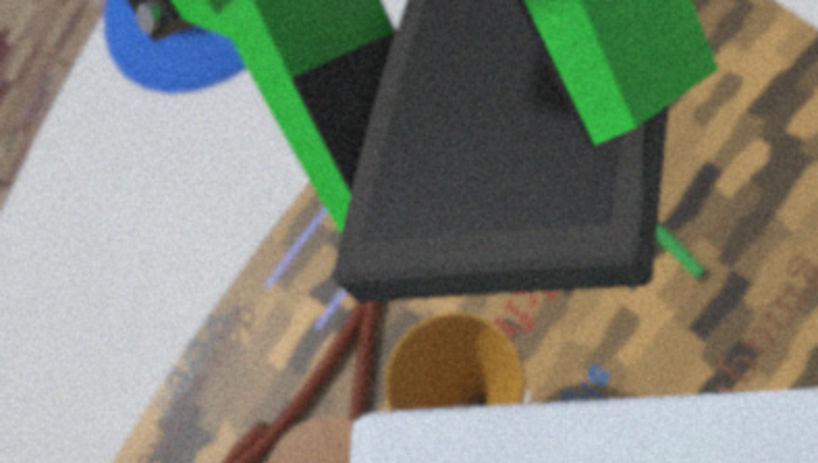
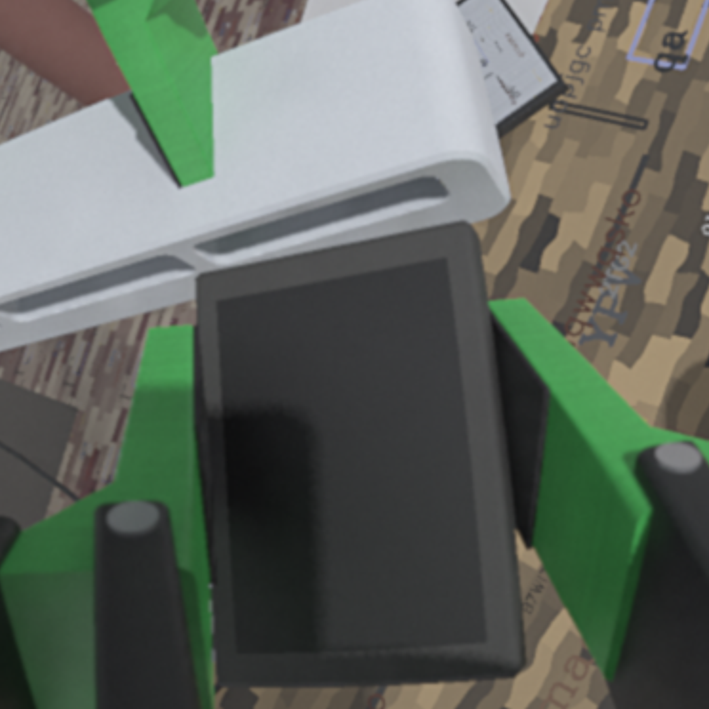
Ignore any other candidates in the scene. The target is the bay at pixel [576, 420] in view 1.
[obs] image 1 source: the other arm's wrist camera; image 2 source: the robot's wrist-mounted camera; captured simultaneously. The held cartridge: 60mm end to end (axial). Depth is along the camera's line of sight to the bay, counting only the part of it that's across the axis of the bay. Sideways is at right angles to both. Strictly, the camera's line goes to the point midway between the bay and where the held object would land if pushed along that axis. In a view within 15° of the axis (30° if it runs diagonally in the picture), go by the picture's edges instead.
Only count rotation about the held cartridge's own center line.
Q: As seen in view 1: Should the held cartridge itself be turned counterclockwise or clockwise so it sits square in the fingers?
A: counterclockwise
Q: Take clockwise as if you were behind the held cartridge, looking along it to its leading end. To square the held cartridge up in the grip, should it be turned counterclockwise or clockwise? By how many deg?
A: 25 degrees clockwise
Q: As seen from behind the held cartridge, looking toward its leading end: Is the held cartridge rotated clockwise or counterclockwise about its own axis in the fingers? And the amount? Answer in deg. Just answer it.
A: 25 degrees counterclockwise
